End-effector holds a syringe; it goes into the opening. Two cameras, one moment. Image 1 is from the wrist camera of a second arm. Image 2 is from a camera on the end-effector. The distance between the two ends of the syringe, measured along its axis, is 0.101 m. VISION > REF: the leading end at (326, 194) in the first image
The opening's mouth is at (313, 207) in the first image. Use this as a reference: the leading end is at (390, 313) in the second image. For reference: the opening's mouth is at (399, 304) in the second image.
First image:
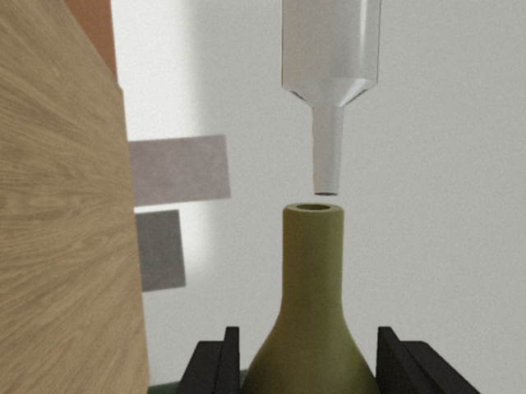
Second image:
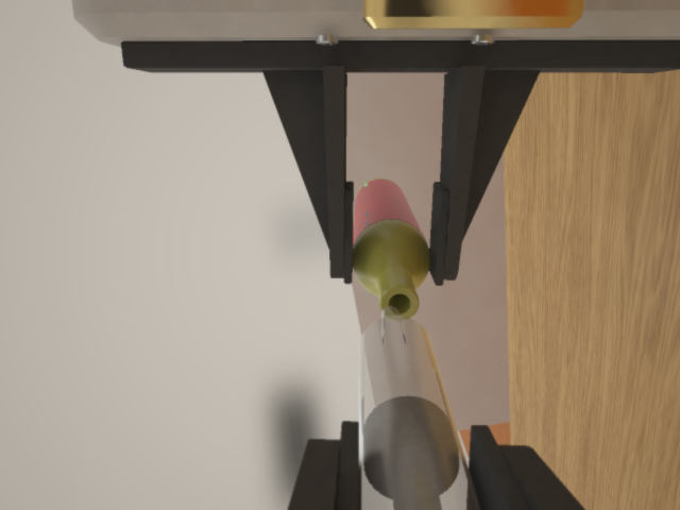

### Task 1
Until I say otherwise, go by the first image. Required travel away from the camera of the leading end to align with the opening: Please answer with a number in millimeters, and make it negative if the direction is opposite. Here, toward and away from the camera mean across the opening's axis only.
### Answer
-2.0
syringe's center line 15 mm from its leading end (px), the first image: (328, 90)
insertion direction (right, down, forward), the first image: [0.00, 0.99, 0.13]
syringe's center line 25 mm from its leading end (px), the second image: (398, 375)
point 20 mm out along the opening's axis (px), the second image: (408, 348)
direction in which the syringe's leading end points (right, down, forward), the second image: [0.04, -0.29, 0.96]
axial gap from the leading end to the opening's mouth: 1.6 mm
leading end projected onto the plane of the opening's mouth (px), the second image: (389, 310)
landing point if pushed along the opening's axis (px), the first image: (325, 205)
